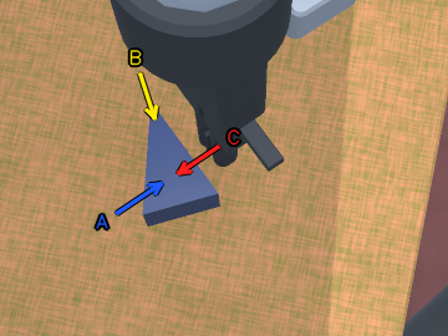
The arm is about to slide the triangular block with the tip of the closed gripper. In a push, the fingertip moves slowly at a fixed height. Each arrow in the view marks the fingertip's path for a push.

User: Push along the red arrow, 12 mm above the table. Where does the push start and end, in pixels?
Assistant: From [218, 146] to [179, 172]

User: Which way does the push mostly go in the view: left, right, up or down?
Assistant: left

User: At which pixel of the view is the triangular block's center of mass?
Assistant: [172, 176]

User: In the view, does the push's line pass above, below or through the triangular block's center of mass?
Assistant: Through it

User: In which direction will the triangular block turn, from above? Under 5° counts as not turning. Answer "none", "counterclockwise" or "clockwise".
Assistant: none
